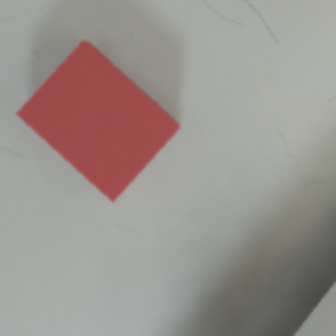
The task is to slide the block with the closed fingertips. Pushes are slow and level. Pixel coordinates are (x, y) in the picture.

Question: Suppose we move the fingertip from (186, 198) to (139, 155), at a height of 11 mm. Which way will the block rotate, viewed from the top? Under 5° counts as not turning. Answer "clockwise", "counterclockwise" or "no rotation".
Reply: no rotation
